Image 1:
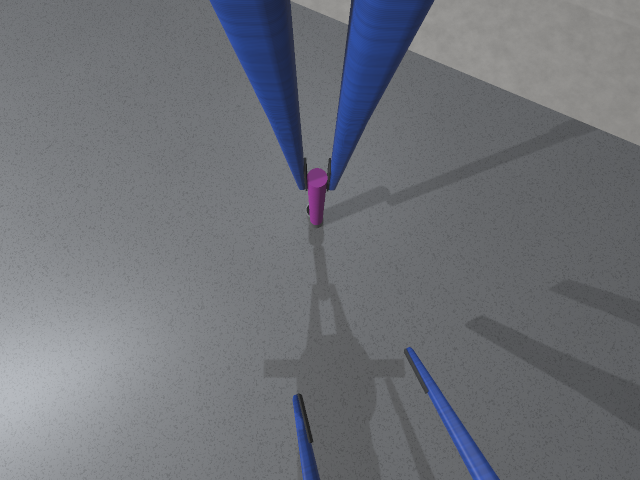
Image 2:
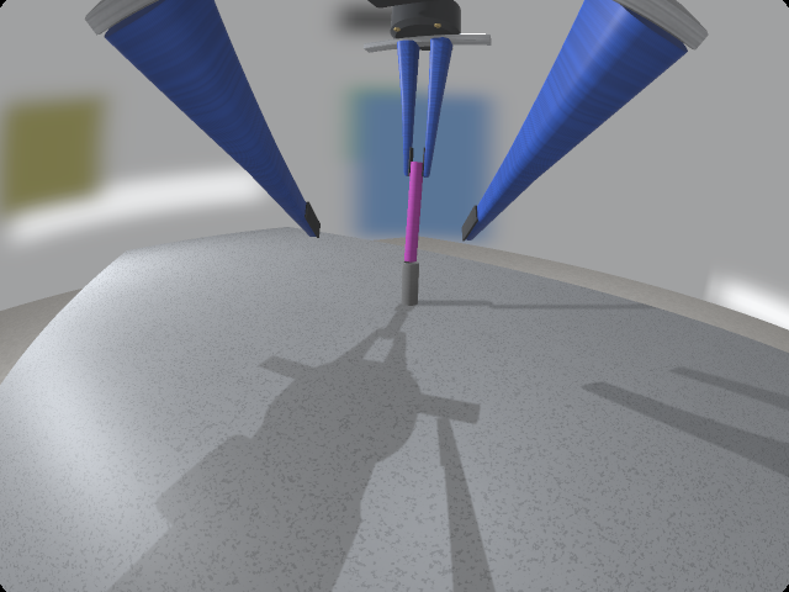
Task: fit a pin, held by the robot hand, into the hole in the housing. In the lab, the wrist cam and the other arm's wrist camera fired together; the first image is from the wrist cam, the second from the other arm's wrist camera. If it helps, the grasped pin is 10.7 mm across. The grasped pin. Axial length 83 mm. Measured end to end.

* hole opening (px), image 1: (313, 209)
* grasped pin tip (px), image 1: (316, 219)
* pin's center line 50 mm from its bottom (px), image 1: (316, 199)
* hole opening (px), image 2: (410, 262)
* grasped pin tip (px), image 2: (410, 260)
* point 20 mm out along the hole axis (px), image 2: (411, 239)
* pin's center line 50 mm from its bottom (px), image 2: (414, 202)
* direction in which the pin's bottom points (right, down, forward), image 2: [-0.06, 0.94, 0.33]
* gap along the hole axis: 3 mm
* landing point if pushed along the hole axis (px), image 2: (410, 264)
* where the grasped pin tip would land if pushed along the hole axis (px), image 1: (316, 220)

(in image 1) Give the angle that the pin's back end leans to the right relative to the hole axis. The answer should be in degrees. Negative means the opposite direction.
3

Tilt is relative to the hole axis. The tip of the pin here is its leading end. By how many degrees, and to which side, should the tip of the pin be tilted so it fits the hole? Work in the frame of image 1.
3° to the right

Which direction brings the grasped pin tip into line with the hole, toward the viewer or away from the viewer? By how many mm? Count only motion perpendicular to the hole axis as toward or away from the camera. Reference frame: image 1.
away, 10 mm

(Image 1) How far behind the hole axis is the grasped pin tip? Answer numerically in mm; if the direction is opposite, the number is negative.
-10
